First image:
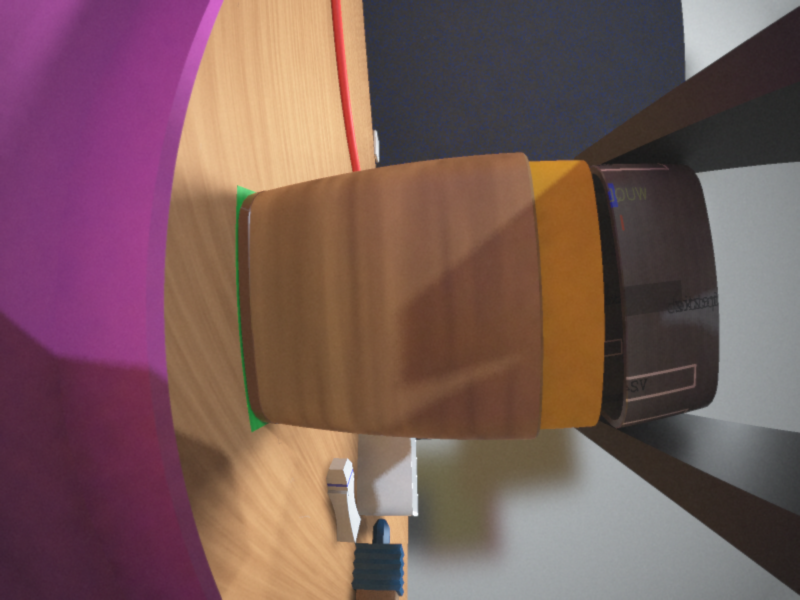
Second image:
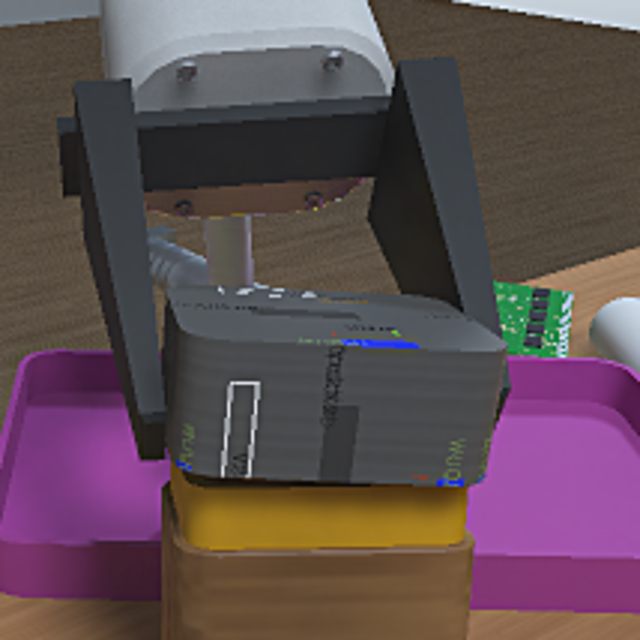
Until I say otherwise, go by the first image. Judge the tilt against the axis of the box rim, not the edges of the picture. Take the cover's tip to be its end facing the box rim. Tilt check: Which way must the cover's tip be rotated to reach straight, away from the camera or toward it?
The tip must be rotated 3° away from the camera.
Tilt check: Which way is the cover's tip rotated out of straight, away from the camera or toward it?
The tip is rotated 3° toward the camera.
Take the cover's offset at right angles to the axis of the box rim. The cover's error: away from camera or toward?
Away from the camera.
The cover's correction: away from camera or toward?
Toward the camera.
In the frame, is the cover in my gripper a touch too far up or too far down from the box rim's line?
down
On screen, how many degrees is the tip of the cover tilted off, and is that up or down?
4°, down
